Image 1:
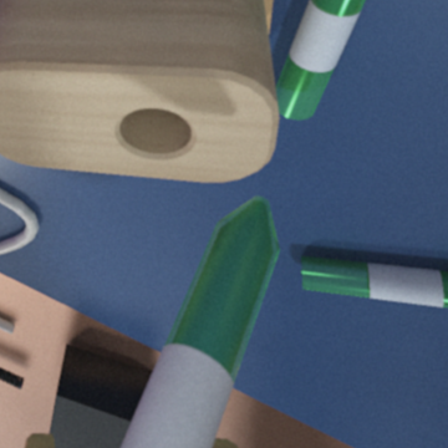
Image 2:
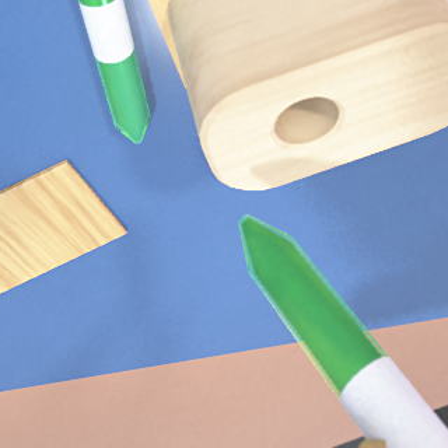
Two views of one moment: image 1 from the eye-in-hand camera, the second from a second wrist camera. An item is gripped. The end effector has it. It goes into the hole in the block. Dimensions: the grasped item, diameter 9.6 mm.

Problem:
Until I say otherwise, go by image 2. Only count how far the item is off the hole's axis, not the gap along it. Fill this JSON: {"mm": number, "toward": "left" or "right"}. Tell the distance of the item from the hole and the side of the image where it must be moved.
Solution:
{"mm": 17, "toward": "right"}
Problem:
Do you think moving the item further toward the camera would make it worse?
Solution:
No
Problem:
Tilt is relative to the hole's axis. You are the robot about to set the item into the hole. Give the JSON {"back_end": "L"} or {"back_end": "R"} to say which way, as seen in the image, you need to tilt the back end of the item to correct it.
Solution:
{"back_end": "L"}
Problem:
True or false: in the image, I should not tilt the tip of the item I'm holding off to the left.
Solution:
True
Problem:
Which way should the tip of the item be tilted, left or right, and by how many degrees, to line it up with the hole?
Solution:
Right, 18.2 degrees
